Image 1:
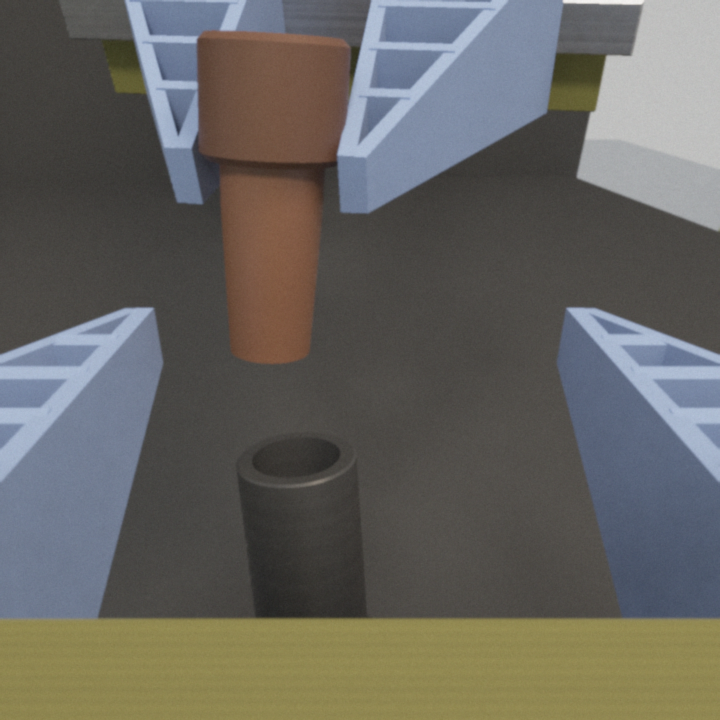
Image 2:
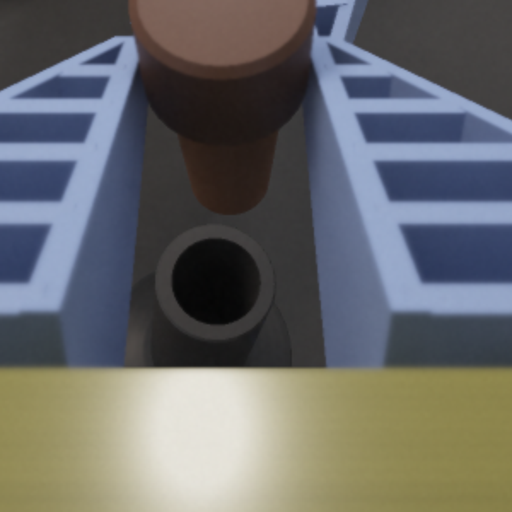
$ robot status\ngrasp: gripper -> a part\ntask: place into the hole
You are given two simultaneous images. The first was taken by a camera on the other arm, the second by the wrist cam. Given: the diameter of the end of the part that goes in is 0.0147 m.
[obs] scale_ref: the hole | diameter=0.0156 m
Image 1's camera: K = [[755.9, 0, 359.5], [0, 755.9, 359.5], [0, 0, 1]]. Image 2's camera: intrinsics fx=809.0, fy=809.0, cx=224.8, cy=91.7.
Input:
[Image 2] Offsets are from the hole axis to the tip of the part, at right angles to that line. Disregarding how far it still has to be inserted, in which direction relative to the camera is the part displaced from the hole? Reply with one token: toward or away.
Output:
away
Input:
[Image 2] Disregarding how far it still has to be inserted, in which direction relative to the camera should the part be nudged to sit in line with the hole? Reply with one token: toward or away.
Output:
toward
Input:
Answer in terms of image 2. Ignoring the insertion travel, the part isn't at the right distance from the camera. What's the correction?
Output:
Bring it closer to the camera.
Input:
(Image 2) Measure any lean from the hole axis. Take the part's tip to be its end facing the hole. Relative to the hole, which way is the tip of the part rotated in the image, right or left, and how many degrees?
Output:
Right, 7 degrees
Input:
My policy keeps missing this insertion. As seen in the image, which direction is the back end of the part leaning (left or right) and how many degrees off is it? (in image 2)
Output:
Left, 7 degrees
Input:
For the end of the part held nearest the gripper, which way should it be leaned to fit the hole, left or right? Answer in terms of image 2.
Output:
right
